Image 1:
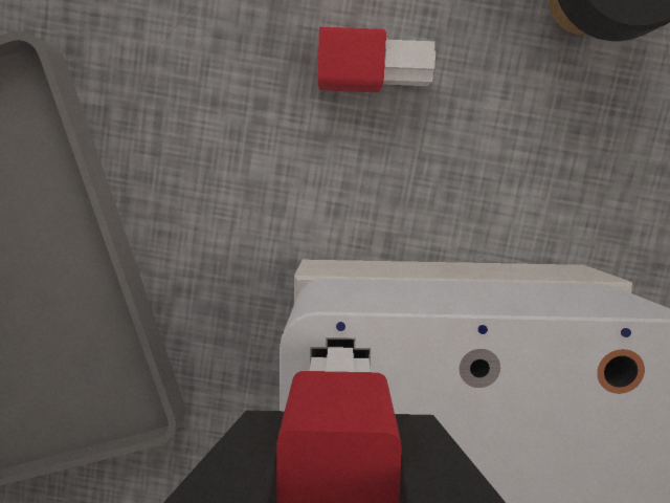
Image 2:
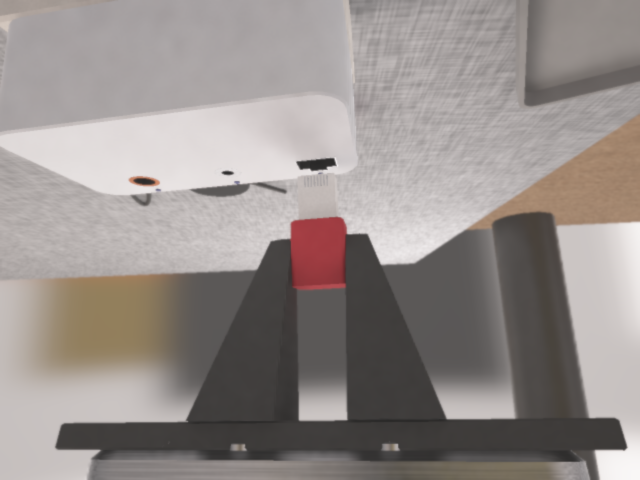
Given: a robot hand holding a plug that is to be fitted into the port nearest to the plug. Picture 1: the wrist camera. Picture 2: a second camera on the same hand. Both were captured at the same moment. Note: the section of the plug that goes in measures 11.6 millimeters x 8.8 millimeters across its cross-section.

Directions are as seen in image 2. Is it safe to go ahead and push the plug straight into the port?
Yes. It's lined up and straight, so guide it straight in.
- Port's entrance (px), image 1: (340, 365)
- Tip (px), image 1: (339, 372)
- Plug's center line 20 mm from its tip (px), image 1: (339, 423)
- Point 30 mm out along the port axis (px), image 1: (338, 444)
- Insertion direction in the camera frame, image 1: [0.02, -0.15, 0.99]
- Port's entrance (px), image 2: (316, 163)
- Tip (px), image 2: (317, 177)
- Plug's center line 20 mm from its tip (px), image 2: (320, 239)
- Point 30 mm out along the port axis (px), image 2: (320, 256)
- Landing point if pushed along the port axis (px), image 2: (316, 164)
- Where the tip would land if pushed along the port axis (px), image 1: (340, 364)
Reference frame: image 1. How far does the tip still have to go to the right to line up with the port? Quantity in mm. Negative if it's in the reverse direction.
0.0
